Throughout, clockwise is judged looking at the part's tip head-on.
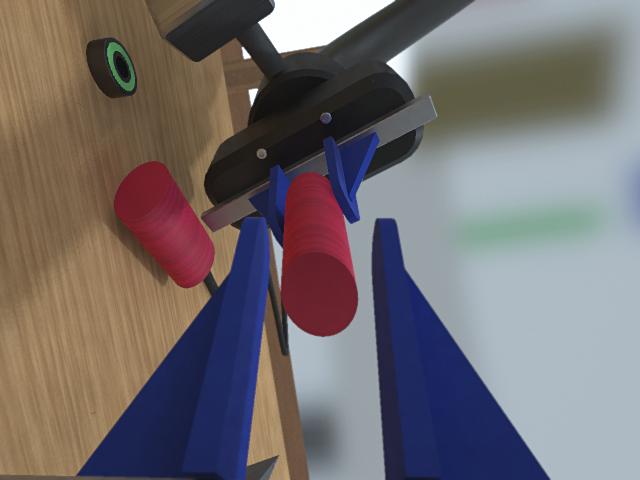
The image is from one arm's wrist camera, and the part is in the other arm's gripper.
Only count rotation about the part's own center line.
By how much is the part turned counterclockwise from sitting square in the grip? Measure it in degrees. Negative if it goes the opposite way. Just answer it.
-20
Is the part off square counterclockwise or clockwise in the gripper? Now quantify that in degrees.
clockwise, 20°
